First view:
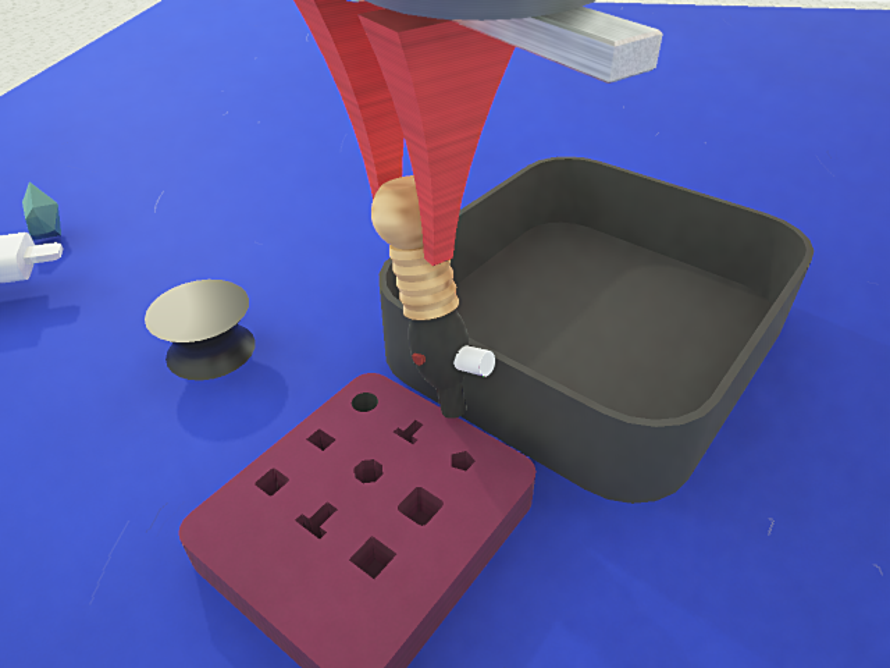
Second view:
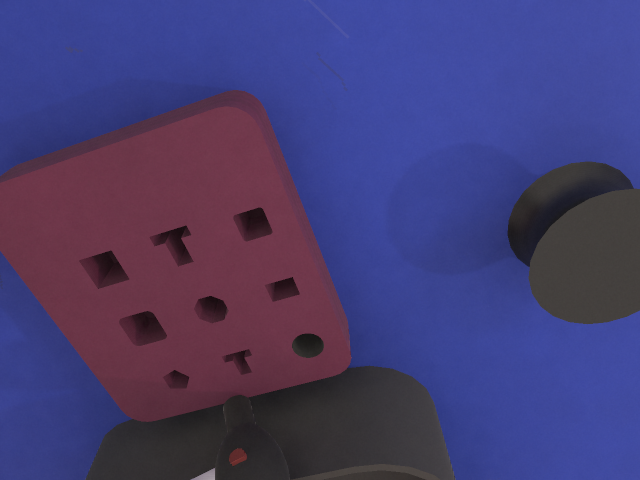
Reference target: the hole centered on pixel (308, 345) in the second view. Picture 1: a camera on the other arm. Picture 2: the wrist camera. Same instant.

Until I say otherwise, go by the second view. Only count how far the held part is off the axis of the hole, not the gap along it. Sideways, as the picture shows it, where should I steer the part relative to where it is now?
Further right
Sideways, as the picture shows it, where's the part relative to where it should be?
Too far left
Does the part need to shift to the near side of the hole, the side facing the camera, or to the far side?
near
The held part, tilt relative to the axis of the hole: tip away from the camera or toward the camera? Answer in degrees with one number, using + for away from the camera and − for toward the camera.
+3.6
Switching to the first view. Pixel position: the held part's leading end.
[454, 411]
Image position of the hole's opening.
[364, 402]
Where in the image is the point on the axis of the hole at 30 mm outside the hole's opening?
[355, 331]
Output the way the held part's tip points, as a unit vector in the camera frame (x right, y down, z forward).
[0.19, 0.87, 0.46]
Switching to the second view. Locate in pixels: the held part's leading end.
[236, 405]
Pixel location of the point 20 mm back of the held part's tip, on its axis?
[249, 462]
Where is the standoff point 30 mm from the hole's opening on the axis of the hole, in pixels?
[306, 439]
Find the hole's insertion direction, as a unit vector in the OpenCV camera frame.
[-0.01, -0.50, 0.87]
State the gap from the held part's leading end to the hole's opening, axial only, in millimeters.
1.5 mm
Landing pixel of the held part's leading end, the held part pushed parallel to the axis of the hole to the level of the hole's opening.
[237, 401]
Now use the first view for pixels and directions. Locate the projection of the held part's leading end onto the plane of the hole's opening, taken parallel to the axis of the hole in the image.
[454, 414]
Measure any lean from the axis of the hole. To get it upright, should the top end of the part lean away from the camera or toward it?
toward
